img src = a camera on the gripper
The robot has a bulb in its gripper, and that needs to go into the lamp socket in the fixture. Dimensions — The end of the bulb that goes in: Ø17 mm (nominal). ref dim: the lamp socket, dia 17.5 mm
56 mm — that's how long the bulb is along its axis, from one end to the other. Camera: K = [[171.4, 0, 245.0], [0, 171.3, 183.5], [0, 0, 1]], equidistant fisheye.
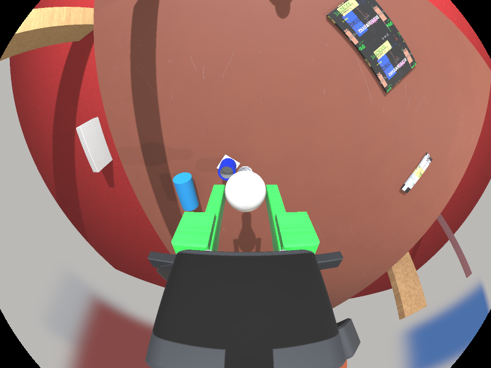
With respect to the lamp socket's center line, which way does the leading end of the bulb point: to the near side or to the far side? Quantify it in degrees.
0 degrees

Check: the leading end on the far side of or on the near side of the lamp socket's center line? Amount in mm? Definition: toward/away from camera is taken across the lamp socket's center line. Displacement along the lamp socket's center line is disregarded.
near side, 20.3 mm

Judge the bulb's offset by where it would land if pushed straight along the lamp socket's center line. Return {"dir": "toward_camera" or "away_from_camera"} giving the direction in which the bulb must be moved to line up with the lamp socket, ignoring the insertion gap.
{"dir": "away_from_camera"}

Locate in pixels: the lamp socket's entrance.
(226, 172)

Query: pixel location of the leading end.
(245, 173)

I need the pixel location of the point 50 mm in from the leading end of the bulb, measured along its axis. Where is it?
(245, 198)

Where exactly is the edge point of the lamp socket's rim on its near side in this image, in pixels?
(227, 166)

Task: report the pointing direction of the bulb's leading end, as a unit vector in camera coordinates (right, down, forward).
[-0.01, -0.47, 0.88]

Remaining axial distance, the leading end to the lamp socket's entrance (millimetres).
Unclear at this size: probably 24 to 48 mm. A closer look would settle it.

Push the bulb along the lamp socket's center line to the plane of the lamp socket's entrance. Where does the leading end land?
(245, 160)

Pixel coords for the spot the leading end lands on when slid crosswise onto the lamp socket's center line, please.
(223, 186)
